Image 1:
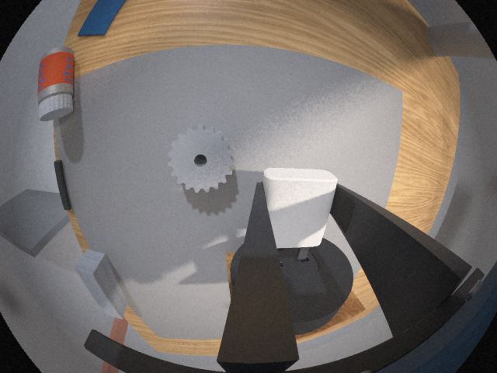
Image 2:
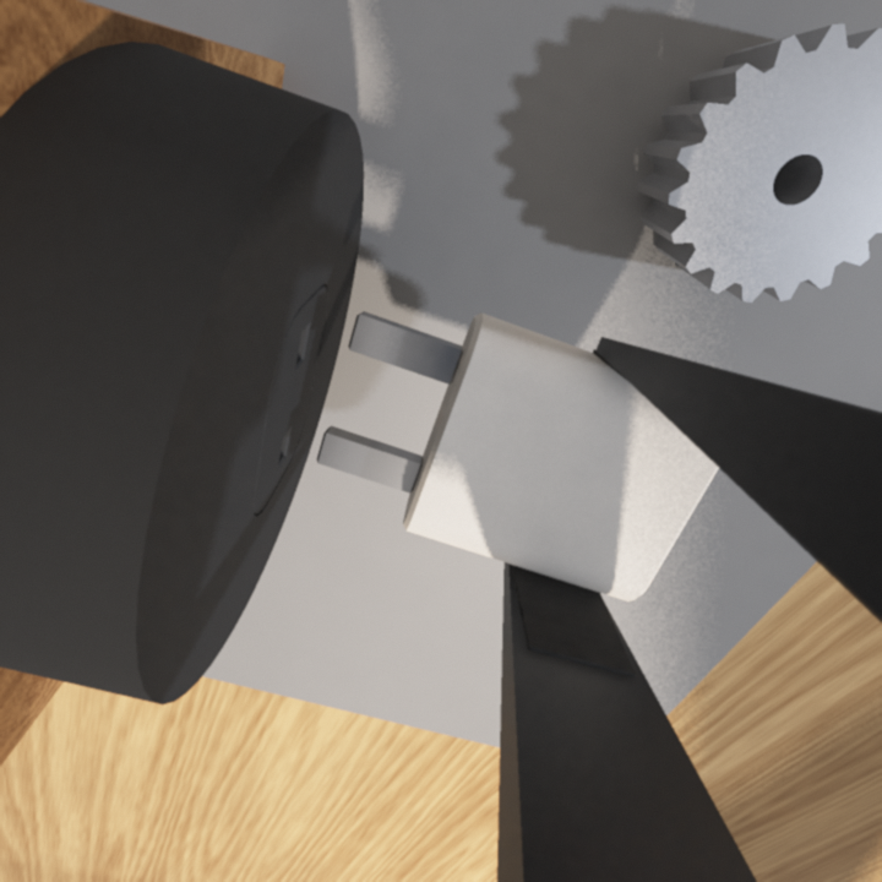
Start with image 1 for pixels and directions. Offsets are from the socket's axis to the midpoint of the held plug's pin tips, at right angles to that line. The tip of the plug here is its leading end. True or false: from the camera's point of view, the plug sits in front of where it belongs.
True
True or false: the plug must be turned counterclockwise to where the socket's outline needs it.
True
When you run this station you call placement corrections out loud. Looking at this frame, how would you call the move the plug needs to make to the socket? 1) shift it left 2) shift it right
2
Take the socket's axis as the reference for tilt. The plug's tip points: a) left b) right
a
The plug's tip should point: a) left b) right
b
